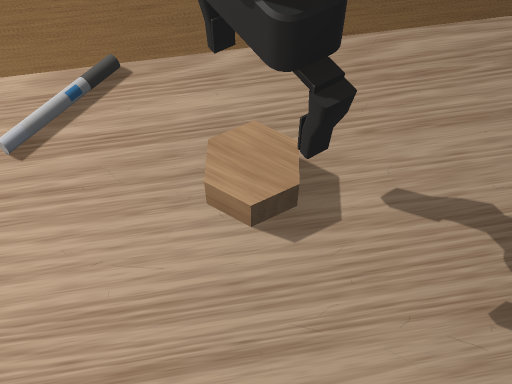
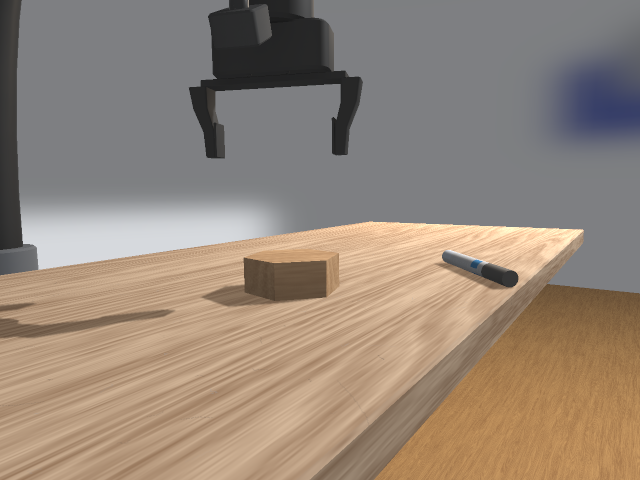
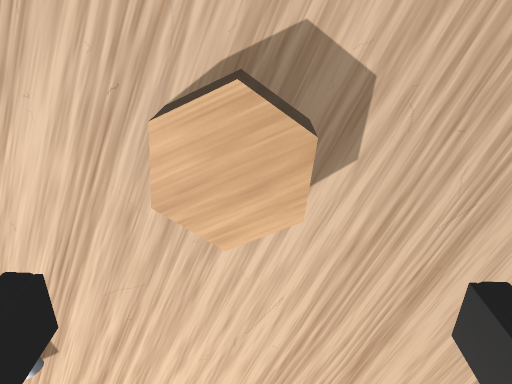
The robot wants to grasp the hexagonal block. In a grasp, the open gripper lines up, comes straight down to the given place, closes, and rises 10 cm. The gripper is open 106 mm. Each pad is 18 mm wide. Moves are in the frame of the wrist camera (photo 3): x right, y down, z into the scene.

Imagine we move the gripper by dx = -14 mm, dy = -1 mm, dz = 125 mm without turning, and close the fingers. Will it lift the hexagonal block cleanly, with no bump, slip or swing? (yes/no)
no
